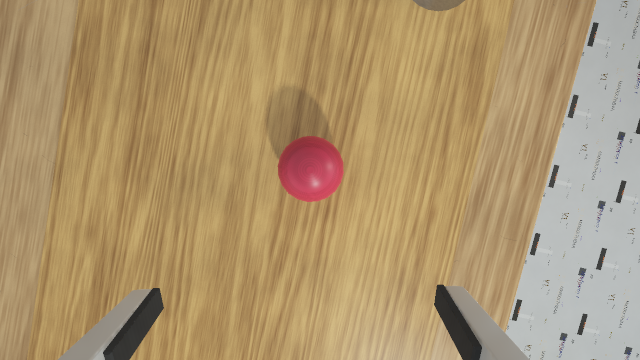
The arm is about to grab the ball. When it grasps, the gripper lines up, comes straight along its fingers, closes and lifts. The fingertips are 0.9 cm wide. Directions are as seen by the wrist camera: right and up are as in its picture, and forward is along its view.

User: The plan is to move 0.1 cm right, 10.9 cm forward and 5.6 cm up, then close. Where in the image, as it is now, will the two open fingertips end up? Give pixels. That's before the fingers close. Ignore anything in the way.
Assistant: (244, 158) and (377, 157)

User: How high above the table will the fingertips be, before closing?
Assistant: 3.0 cm

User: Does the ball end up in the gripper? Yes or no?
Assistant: Yes
